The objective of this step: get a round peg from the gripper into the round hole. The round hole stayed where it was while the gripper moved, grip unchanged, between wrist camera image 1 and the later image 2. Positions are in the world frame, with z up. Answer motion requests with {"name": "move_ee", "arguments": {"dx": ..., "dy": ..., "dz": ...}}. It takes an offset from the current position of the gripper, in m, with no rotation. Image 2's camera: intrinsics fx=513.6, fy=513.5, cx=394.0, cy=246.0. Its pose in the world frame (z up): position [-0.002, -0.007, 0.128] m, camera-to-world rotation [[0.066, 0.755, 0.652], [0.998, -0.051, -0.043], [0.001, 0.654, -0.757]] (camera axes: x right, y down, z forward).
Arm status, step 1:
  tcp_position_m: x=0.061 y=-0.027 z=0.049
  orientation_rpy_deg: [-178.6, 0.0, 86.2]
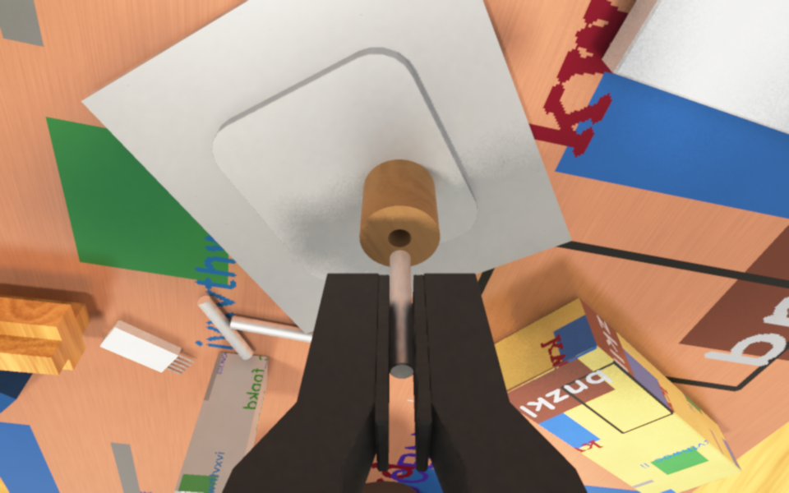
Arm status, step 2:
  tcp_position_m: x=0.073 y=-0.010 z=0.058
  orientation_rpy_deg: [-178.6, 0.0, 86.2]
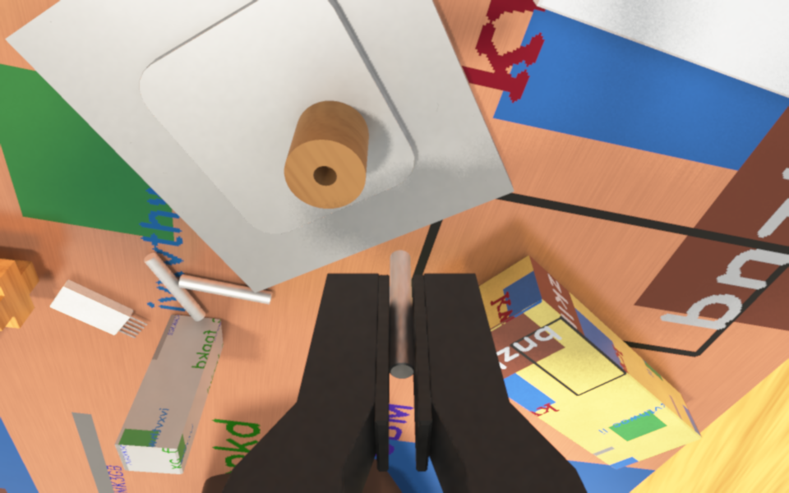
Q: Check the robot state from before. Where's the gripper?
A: x=0.073 y=-0.010 z=0.058
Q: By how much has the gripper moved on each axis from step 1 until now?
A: x=0.012 y=0.017 z=0.009
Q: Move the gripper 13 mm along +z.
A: {"name": "move_ee", "arguments": {"dx": 0.000, "dy": 0.000, "dz": 0.013}}
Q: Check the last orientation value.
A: [-178.6, 0.0, 86.2]
